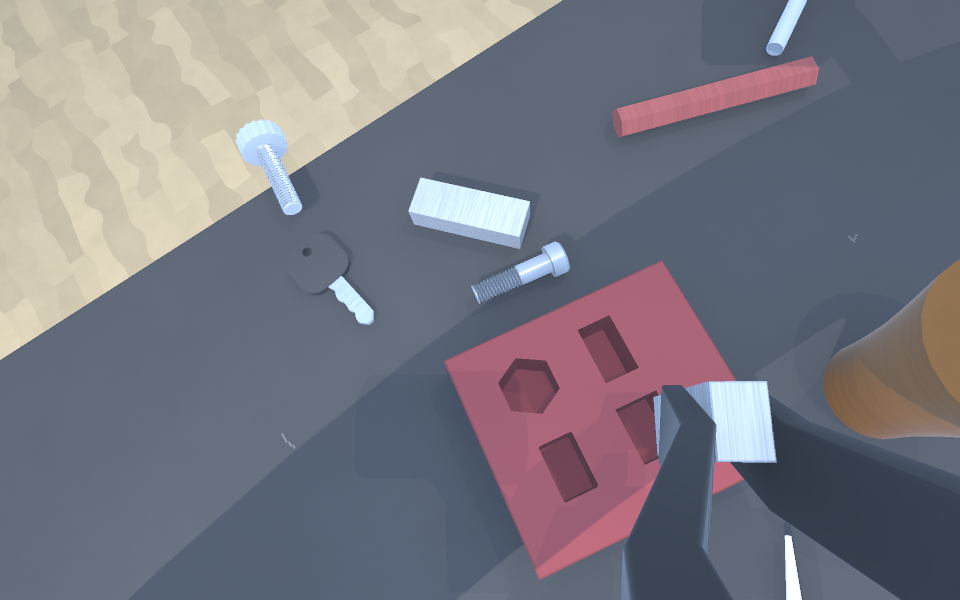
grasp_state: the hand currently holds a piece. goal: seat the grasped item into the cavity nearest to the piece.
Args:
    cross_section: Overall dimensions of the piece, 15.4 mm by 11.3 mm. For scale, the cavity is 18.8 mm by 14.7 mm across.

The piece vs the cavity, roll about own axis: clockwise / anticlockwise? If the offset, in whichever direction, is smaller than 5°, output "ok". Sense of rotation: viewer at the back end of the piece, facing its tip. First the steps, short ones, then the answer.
Across its tip, its midline runs from [674, 397] to [678, 455]
Matched to the cavity, that would run from [662, 399] to [690, 452]
So it's rolled about 25° clockwise
=> clockwise

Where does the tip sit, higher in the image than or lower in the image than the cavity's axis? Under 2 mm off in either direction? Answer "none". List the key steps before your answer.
Tip at [676, 425], cavity at [650, 426]
Gap along the axis ≈ 27.1 mm
Pushed straight in, it lands at [655, 435]
Its miss has a component of 8.4 px toward the bottom of the picture
Scale that way ≈ 3.25 px/mm
Offset = 8.4 / 3.25 = 2.6 mm
=> lower

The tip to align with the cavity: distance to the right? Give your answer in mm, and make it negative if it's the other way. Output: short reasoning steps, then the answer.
Tip at [676, 425], cavity at [650, 426]
Gap along the axis ≈ 27.1 mm
Pushed straight in, it lands at [655, 435]
Its miss has a component of 4.3 px to the right
Scale that way ≈ 3.23 px/mm
Offset = 4.3 / 3.23 = 1.3 mm
=> -1.3

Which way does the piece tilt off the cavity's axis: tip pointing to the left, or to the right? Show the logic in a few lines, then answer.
Tip at [676, 425]
30 mm back along its center line: [715, 422]
If it were straight, that would be at [709, 410]
The difference has a component of 5.1 px to the right
At about 4.68 px/mm, that's 5.1 / 4.68 = 1.1 mm
Its back end leans asin(1.1 / 30) = 2° that way, so its tip points to the left
=> left

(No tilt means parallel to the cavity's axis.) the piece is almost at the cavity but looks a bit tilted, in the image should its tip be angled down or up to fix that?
its tip should be angled down.

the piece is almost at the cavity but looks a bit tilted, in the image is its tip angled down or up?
its tip is angled up.

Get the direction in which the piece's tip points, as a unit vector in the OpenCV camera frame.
[0.05, 0.24, 0.97]
